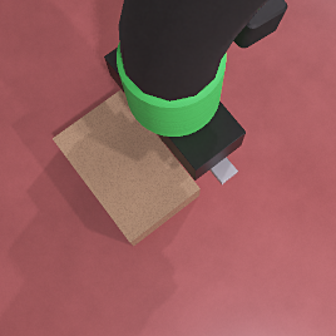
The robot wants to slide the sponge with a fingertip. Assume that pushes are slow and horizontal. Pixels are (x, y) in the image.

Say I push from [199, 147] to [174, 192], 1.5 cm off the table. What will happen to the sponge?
It slides, and turns clockwise by about 25° (seen from above).
